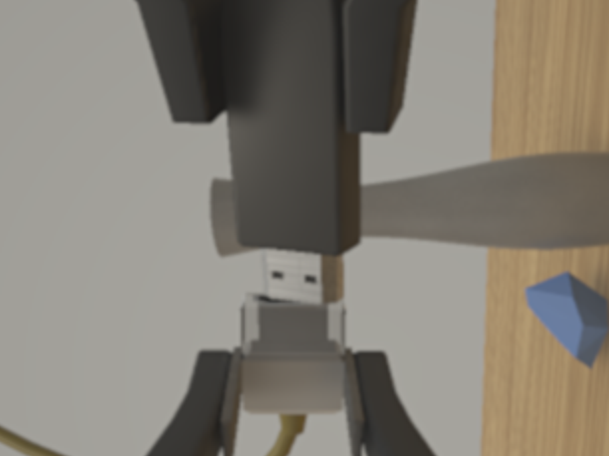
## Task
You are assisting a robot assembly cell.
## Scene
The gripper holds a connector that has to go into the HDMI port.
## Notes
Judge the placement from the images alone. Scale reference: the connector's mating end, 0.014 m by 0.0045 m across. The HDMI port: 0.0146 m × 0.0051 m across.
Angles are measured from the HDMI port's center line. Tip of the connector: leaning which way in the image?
Right
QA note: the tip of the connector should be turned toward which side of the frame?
Left
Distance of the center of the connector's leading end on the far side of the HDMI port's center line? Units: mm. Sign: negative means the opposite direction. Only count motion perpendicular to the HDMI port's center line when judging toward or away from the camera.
-25.9
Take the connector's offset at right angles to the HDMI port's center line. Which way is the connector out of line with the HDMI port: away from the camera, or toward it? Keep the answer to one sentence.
It is out of line toward the camera.
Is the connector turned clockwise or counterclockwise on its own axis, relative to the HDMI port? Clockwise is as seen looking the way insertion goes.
Clockwise
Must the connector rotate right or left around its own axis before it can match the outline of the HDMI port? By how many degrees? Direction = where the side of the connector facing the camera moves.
28 degrees right
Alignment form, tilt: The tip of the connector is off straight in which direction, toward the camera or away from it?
The tip is off straight by 4° away from the camera.
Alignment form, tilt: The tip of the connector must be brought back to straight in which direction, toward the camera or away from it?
The tip must be brought back 4° toward the camera.
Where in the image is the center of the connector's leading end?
[301, 297]
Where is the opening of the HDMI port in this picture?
[293, 299]
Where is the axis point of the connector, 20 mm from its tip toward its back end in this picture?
[296, 176]
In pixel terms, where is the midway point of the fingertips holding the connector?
[289, 113]
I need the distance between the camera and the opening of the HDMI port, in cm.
14.7 cm
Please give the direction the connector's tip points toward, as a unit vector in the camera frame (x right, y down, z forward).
[0.01, 0.91, 0.42]
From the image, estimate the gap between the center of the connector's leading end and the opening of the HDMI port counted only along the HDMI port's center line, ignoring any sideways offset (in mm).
7.3
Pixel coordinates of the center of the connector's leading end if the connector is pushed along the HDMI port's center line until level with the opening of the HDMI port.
[300, 338]
